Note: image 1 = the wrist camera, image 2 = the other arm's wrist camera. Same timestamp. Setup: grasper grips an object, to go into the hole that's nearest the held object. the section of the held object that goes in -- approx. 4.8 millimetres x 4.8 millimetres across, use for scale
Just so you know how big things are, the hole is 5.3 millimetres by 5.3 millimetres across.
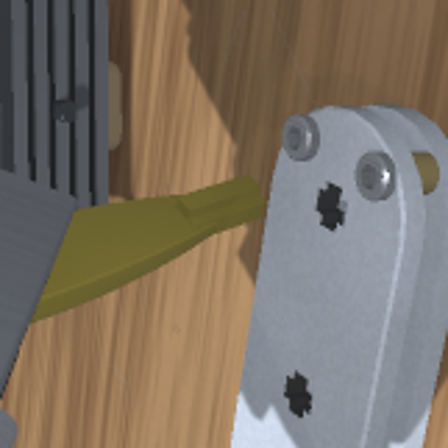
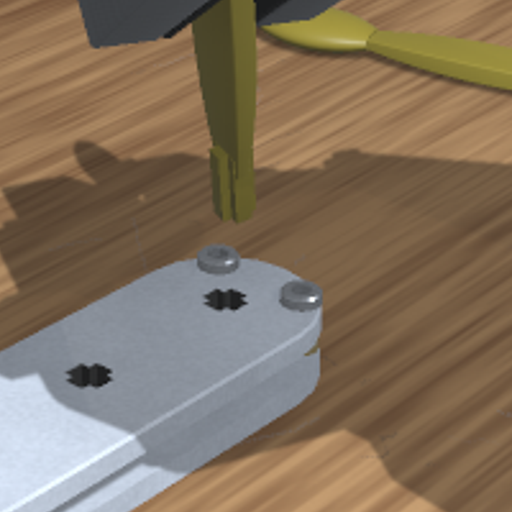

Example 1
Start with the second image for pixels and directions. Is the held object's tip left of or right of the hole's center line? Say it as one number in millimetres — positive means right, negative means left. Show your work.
Tip at (235, 211), hole at (225, 299)
Gap along the axis ≈ 11.8 mm
Pushed straight in, it lands at (235, 293)
Its miss has a component of 9.8 px right
Scale that way ≈ 7.73 px/mm
Offset = 9.8 / 7.73 = 1.3 mm
Answer: 1.3
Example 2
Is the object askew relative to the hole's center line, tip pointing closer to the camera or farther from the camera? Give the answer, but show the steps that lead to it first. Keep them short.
If it were straight, the object would be seen about 63° from end-on
It's seen about 52° from end-on
Its rear end leans 63 - 52 = 11° closer to the camera, so its tip points farther from the camera
Answer: farther
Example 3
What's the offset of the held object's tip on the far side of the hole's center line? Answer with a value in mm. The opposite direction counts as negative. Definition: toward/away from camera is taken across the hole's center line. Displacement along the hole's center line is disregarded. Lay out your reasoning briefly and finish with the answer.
The second image: tip at (235, 211), hole at (225, 299)
The first image: tip at (251, 196), hole at (331, 207)
Let g be the gap along the axis, d the offset away from the second image's camera, and s the offset to the right in the second image
s ≈ 1.3 mm
In the second image it looks 11.0 mm out along the axis: 0.87 g + 0.49 d = 11.0
In the first image it looks -1.9 mm across the axis (down is positive): -0.95 d - 0.31 s = -1.9
Solving: g = 11.8 mm, d = 1.6 mm
Answer: 1.6
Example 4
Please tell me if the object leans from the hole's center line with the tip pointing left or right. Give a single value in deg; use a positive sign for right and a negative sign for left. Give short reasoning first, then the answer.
Tip at (235, 211)
20 mm back along its center line: (226, 76)
If it were straight, that would be at (234, 59)
The difference has a component of 8.8 px left
At about 8.42 px/mm, that's 8.8 / 8.42 = 1.0 mm
Its rear end leans asin(1.0 / 20) = 3° that way, so its tip points right
Answer: 3
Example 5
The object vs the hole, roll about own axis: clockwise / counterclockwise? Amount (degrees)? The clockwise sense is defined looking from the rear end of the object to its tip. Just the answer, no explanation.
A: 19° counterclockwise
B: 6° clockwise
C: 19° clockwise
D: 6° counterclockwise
C
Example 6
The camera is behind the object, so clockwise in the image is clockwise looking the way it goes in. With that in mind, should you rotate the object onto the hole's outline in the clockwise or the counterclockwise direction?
Rotate it in the counterclockwise direction.
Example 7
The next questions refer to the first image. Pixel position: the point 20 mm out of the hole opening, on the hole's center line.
(187, 219)
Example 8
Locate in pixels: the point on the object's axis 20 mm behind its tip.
(98, 248)
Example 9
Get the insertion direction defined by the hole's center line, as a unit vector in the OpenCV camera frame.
[0.74, -0.09, 0.66]
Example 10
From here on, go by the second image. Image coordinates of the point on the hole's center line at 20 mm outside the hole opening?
(224, 156)
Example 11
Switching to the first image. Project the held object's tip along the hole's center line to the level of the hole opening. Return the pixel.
(333, 190)
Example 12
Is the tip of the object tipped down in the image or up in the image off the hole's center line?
up
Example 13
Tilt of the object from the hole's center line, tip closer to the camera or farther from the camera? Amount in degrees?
farther, 1°
